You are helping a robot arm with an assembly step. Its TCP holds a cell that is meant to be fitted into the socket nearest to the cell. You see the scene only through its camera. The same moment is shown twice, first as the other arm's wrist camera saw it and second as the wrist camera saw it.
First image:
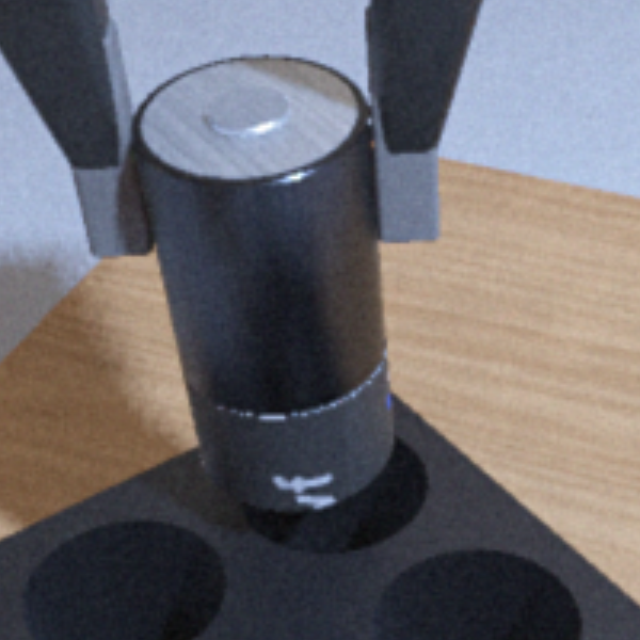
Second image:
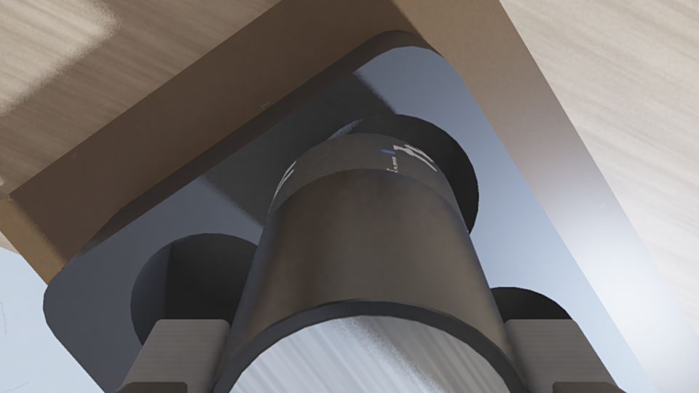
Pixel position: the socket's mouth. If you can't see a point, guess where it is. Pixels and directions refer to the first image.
[332, 485]
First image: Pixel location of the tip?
[297, 442]
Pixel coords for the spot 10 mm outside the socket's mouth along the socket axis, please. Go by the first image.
[327, 442]
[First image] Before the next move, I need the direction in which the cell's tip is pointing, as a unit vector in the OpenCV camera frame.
[0.04, 0.63, 0.78]
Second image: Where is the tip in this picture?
[363, 223]
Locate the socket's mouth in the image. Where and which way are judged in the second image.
[390, 201]
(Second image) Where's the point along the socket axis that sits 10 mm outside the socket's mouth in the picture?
[393, 218]
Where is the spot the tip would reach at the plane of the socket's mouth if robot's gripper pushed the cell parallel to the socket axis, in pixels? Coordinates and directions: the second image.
[362, 204]
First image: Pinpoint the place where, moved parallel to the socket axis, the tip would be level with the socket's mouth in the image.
[303, 489]
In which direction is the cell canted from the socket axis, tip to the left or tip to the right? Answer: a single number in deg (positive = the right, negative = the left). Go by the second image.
1
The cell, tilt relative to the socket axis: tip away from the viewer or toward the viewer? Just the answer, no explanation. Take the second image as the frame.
Toward
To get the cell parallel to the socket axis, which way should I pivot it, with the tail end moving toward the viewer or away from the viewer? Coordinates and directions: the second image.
Toward
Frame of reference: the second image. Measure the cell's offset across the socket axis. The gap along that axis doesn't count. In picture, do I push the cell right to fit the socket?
Yes
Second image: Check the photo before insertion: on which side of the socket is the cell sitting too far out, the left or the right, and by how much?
The left, 5.2 mm
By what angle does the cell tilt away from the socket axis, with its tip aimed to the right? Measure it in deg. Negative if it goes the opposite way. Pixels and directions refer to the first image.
1
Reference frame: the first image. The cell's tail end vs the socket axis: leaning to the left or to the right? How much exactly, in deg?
Left, 1°
